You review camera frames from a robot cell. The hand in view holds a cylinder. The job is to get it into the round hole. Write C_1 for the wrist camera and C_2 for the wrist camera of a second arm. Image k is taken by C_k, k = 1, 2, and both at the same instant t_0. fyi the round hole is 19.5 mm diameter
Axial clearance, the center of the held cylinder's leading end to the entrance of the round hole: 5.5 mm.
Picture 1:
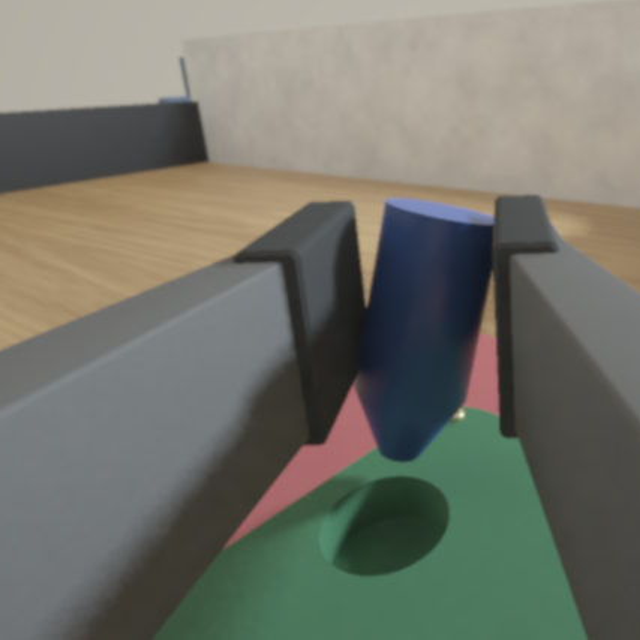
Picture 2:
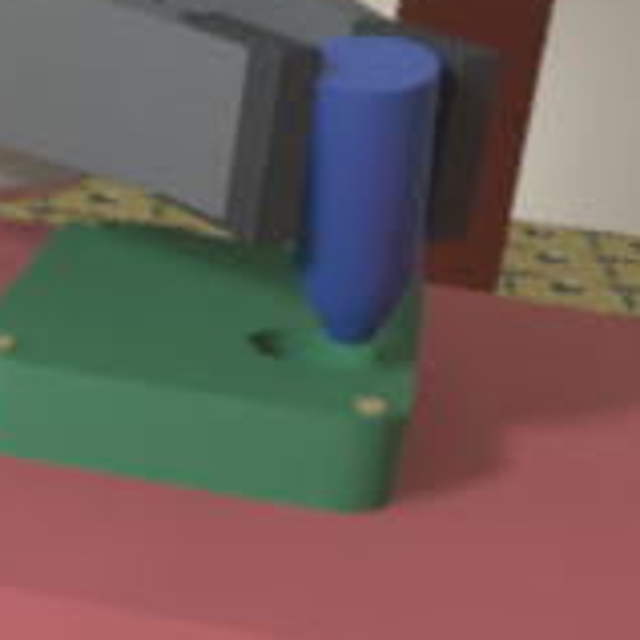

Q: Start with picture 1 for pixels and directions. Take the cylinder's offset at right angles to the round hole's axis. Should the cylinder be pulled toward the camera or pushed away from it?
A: pulled
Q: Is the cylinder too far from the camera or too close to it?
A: Too far from the camera, by 8.9 mm.
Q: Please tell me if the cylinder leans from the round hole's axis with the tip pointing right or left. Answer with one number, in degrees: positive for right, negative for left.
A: -15
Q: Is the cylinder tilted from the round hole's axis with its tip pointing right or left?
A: left
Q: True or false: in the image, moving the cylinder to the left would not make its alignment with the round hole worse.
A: True
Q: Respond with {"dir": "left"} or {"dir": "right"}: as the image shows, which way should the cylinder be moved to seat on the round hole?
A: {"dir": "left"}
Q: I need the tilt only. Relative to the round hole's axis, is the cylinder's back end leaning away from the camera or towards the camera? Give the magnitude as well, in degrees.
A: 5° away
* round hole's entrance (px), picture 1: (386, 520)
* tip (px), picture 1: (399, 449)
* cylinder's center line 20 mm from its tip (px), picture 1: (421, 336)
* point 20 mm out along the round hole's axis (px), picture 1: (373, 407)
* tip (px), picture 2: (351, 332)
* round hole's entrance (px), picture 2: (313, 348)
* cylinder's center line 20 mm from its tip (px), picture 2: (359, 206)
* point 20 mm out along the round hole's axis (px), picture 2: (335, 215)
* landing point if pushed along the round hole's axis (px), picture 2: (345, 369)
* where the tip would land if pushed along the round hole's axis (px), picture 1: (402, 476)
